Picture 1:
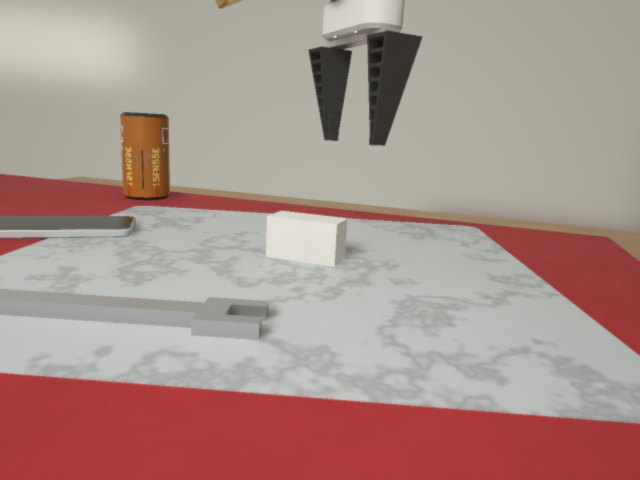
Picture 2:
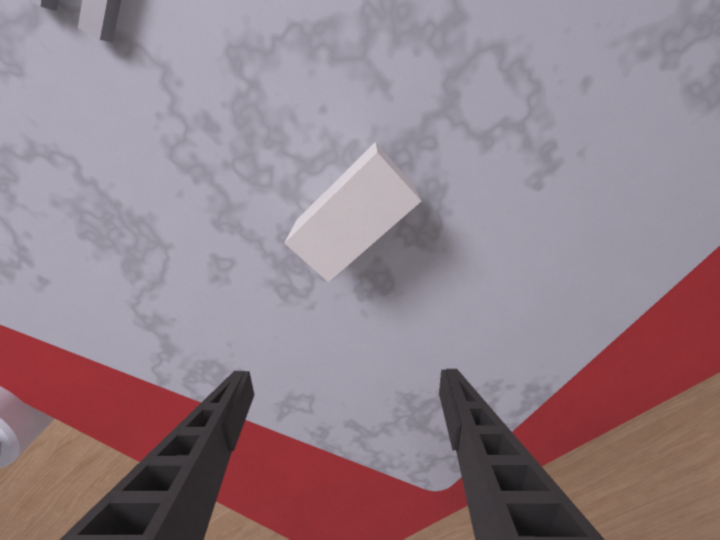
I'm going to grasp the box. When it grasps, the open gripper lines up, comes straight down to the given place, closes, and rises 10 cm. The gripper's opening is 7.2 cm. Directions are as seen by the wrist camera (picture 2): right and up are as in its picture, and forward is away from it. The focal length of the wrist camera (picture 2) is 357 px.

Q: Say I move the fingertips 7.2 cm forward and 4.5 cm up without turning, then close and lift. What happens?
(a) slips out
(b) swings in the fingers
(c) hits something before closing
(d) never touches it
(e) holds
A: a

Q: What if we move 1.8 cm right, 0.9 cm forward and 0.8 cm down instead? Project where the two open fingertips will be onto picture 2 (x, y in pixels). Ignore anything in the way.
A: (304, 394) and (479, 393)

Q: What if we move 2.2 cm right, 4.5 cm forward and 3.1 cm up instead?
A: (322, 294) and (463, 292)

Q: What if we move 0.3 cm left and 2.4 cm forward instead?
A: (261, 365) and (419, 364)

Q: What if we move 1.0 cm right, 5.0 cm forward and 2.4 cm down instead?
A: (300, 398) and (437, 397)

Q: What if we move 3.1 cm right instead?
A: (332, 382) and (520, 381)

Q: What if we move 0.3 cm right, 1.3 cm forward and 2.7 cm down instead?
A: (269, 437) and (440, 436)

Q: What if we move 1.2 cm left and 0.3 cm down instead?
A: (222, 390) and (409, 388)

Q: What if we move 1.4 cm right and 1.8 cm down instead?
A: (289, 429) and (476, 429)
